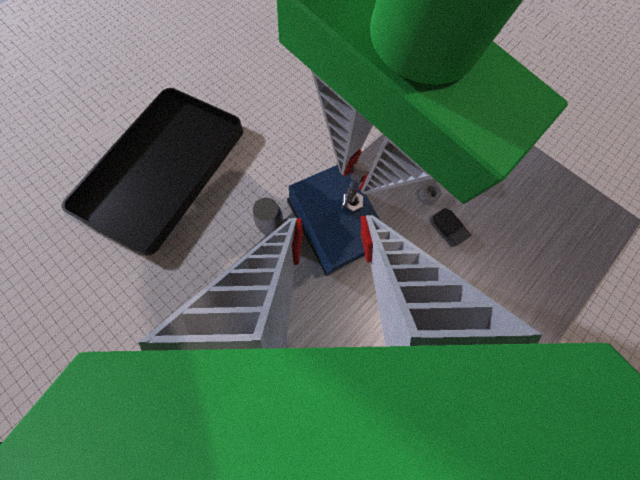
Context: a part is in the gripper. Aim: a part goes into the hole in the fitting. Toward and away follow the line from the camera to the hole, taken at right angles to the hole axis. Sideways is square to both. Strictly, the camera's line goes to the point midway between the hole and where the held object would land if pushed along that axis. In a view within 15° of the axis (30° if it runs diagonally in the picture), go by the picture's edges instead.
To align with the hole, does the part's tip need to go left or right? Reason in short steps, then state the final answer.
Tip at x=349, y=199, hole at x=353, y=200
Gap along the axis ≈ 0.4 mm
Pushed straight in, it lands at x=349, y=199
Its miss has a component of 4.2 px left
Scale that way ≈ 1.15 px/mm
Offset = 4.2 / 1.15 = 3.7 mm
Answer: right

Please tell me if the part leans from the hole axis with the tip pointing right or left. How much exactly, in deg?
right, 3°

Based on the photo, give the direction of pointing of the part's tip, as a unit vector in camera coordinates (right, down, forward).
[-0.06, 0.28, 0.96]

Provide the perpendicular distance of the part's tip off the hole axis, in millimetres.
3.8 mm
